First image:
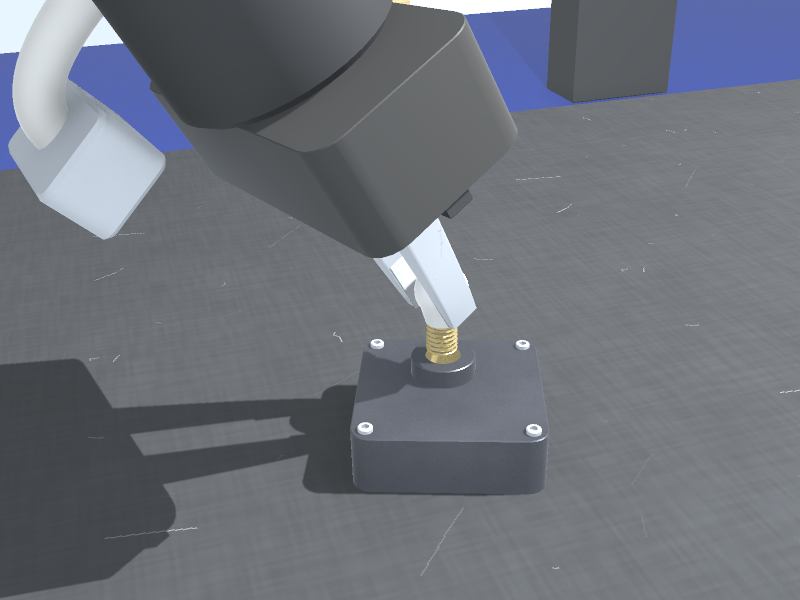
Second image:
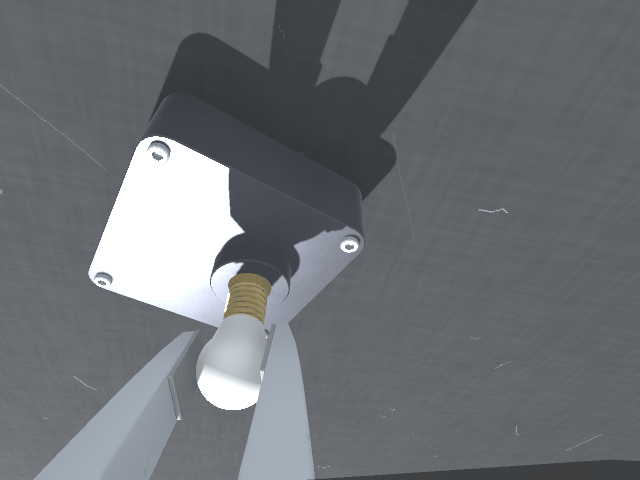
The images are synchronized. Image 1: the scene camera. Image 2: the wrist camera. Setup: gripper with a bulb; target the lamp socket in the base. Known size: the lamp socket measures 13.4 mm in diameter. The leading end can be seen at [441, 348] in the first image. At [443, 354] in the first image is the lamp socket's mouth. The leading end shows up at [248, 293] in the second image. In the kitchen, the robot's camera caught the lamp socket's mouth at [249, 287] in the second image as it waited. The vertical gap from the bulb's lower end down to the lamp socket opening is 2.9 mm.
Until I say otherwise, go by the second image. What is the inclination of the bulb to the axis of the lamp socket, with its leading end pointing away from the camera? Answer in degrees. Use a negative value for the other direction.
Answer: 0.1
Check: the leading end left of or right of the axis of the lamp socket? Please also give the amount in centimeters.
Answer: Left, 0.02 cm
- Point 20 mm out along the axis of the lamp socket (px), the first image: [443, 308]
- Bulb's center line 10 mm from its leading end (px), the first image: [441, 325]
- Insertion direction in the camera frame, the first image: [0.02, 0.89, 0.46]
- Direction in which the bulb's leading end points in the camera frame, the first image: [0.03, 0.89, 0.46]
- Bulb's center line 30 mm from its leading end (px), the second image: [232, 387]
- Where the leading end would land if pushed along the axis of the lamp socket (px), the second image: [249, 286]
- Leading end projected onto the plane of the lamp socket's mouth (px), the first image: [441, 355]
